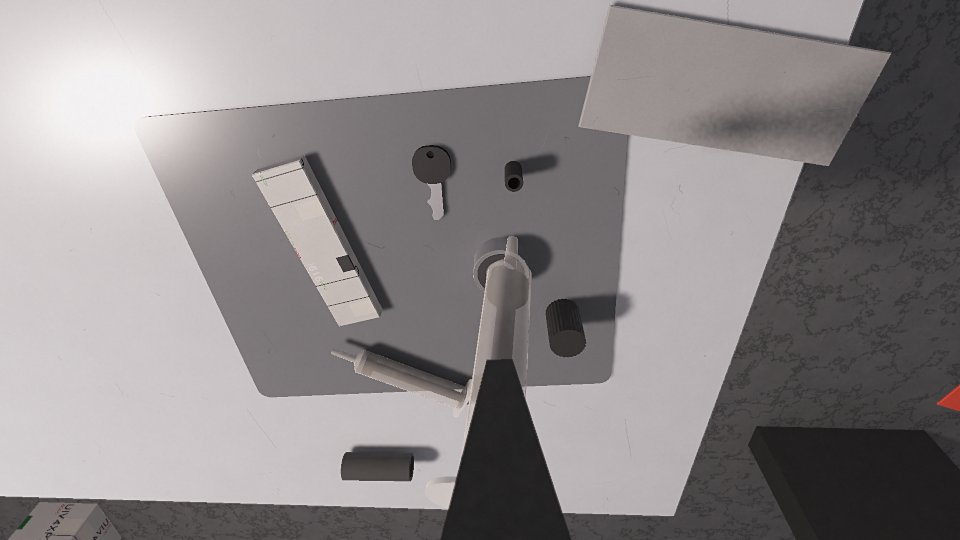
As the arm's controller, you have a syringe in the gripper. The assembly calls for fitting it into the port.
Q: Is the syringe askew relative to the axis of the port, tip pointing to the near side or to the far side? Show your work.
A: If it were straight, the syringe would be seen about 29° from end-on
It's seen about 40° from end-on
Its tail end leans 40 - 29 = 11° to the far side, so its tip points to the near side
So: Near side
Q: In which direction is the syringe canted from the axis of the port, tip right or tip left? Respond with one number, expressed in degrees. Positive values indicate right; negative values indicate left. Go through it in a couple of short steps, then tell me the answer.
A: Tip at [512, 240]
50 mm back along its center line: [502, 344]
If it were straight, that would be at [516, 322]
The difference has a component of 15.5 px left
At about 3.31 px/mm, that's 15.5 / 3.31 = 4.7 mm
Its tail end leans asin(4.7 / 50) = 5° that way, so its tip points right
So: 5
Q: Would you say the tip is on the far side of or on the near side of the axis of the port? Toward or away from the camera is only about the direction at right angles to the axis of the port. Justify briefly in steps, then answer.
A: Tip at [512, 240], port at [514, 183]
Gap along the axis ≈ 65.1 mm
Pushed straight in, it lands at [509, 175]
Its miss has a component of 7.7 px to the near side
Scale that way ≈ 1.89 px/mm
Offset = 7.7 / 1.89 = 4.1 mm
So: Near side
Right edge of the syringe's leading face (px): [517, 240]
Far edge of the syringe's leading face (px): [513, 243]
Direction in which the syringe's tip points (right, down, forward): [0.11, -0.69, 0.71]
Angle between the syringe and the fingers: 12 deg
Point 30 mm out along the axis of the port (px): [515, 209]
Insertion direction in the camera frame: [0.03, -0.54, 0.84]
